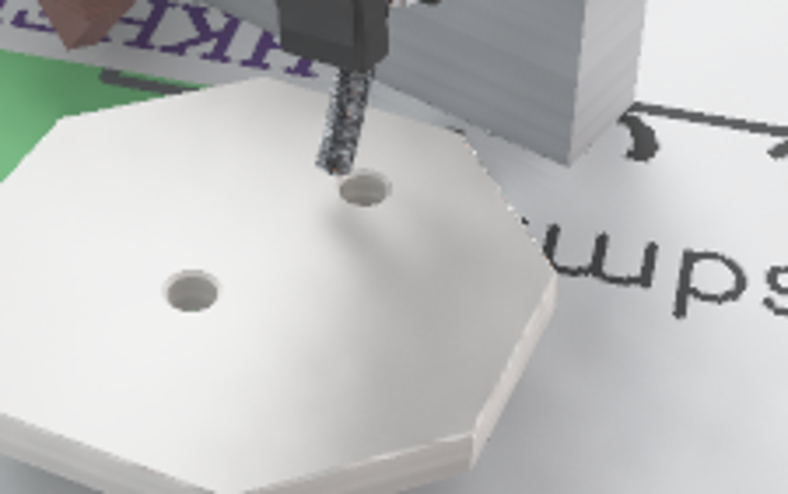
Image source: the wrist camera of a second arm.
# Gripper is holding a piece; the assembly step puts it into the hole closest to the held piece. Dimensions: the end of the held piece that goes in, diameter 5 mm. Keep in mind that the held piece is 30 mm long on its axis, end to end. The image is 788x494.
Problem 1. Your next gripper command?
Tilt the piece's top 10 deg to the left and 14 deg nearer to the camera, pivoting on its bottom. Move the piece 4.1 mm to the right and 1.8 mm further from the camera. Then push it straight in.
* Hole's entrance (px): (363, 187)
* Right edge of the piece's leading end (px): (351, 172)
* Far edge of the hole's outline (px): (364, 171)
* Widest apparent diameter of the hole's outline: 48 px
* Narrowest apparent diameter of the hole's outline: 31 px
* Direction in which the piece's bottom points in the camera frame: [-0.20, 0.93, 0.30]
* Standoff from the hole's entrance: 4.5 mm
